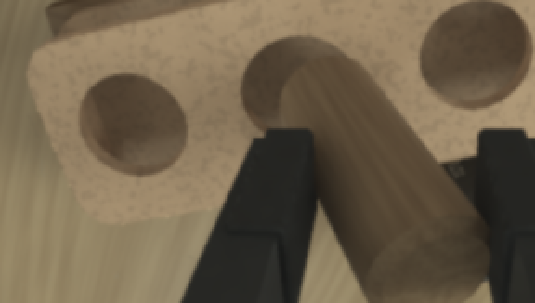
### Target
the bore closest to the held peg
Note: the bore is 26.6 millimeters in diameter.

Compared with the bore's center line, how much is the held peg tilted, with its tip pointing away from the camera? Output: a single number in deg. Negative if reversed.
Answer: -5
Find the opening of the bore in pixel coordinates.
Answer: x=300, y=92
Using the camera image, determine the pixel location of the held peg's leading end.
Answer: x=325, y=96
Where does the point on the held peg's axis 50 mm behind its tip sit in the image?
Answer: x=416, y=245
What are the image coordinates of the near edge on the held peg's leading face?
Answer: x=324, y=60
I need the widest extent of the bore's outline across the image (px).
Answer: 119 px
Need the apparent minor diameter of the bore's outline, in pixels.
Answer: 109 px
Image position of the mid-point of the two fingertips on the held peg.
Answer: x=395, y=171
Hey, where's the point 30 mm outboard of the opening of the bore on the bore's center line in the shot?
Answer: x=300, y=161
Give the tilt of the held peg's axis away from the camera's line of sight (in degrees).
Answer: 33°
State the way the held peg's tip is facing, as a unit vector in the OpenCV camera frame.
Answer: [-0.37, -0.44, 0.82]
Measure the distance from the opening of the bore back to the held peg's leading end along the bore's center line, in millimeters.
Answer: 2.4 mm
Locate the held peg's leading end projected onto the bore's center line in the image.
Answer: x=300, y=96
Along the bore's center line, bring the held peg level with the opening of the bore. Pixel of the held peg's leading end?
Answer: x=324, y=92
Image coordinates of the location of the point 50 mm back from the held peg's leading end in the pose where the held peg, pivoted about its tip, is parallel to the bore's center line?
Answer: x=338, y=236
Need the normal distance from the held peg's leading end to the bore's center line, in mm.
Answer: 5.4 mm
